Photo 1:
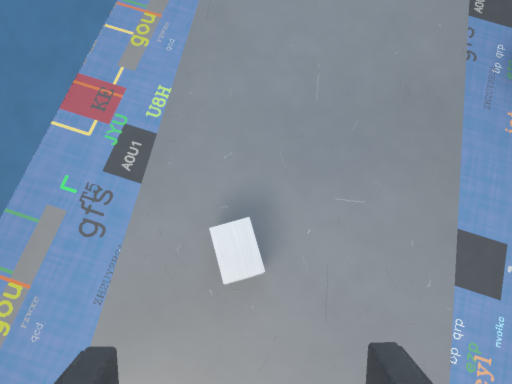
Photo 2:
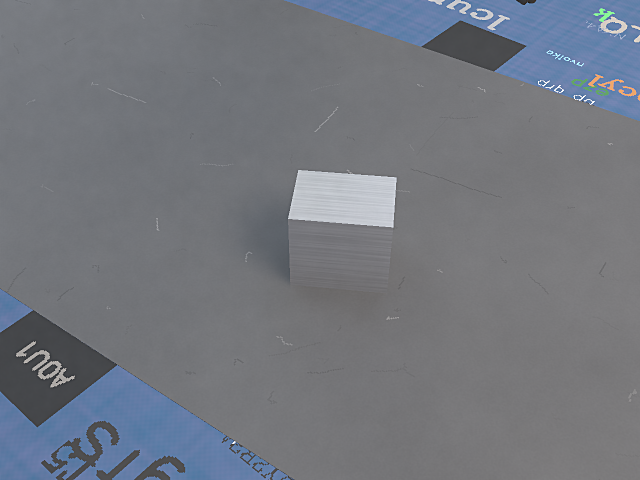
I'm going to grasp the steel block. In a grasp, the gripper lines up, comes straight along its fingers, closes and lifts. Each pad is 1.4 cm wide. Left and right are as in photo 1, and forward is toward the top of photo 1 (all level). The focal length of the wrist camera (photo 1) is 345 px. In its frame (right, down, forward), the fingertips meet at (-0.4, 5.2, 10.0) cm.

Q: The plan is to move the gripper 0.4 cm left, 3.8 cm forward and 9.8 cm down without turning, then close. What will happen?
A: The fingers miss it, and close on air.

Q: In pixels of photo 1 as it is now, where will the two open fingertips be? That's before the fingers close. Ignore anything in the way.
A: (177, 260) and (298, 259)

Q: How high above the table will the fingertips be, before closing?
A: 4.0 cm

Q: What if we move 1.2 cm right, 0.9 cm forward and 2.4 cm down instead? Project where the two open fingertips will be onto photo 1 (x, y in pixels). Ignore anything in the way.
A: (178, 329) and (374, 326)

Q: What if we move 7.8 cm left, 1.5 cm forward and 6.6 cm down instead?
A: (5, 305) and (158, 303)
